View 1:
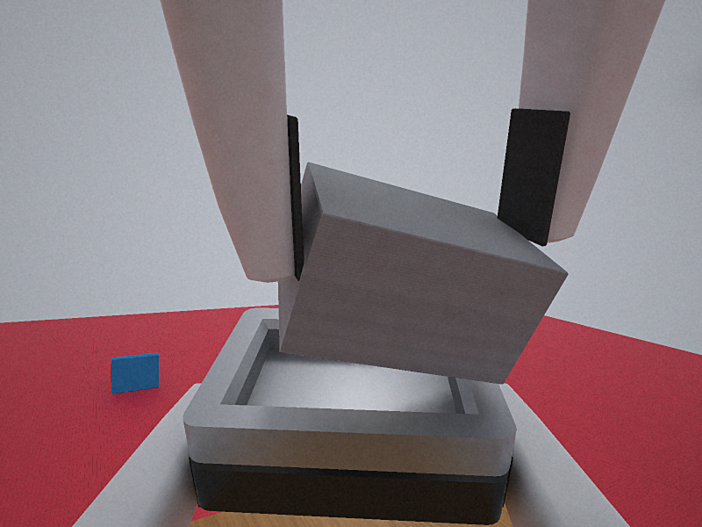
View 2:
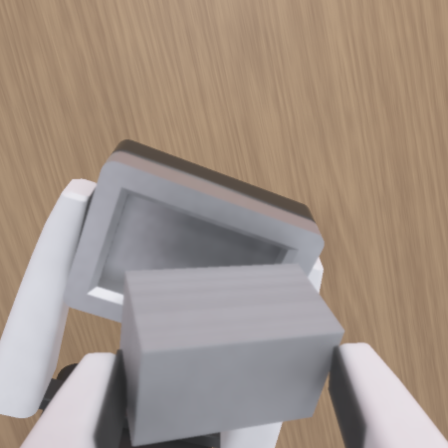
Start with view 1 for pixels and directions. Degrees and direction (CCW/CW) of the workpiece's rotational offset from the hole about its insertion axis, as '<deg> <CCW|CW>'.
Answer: 13 CCW

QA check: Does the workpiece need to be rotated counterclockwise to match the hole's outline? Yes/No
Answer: No

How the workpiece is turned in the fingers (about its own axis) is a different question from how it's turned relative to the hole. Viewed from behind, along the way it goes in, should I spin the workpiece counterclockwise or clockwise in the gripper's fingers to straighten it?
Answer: counterclockwise

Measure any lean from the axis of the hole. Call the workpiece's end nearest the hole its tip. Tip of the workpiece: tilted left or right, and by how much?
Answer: Left by 18°

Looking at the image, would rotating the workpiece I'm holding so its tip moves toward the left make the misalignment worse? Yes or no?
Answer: Yes

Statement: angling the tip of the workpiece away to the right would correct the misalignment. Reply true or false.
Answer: true

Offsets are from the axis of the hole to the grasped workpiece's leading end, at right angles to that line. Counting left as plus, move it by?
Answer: 7 mm

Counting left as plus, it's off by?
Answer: -7 mm

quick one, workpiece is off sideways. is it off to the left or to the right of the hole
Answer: to the right

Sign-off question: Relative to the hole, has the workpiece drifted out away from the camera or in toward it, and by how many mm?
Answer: In toward the camera, 4 mm

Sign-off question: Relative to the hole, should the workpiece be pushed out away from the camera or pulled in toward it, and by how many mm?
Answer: Out away from the camera, 4 mm

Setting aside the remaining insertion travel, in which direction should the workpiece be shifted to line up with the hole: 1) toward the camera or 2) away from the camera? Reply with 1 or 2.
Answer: 2

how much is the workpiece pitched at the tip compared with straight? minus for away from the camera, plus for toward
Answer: -2°

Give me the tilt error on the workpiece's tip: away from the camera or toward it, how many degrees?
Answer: Away from the camera, 2°
